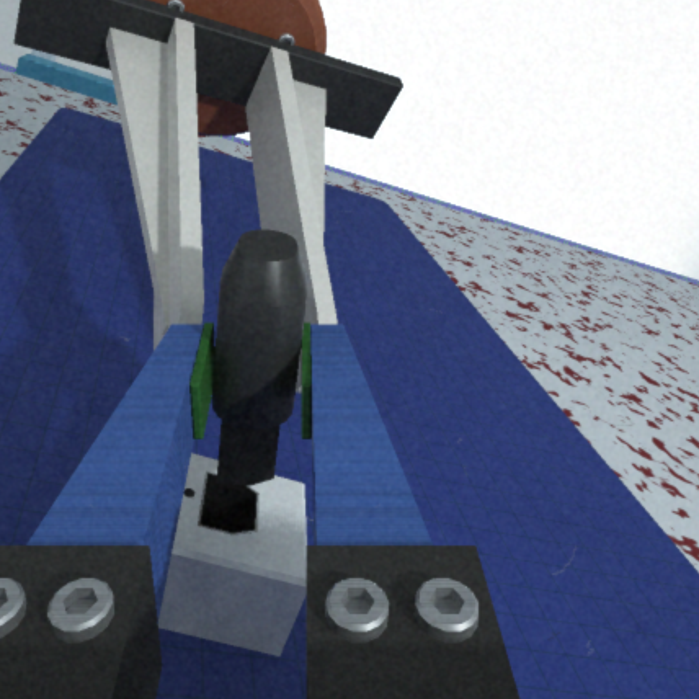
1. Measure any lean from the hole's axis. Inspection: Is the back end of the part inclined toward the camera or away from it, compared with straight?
The back end is inclined 6.7° toward the camera.
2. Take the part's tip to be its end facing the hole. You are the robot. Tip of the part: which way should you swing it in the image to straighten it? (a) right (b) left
b
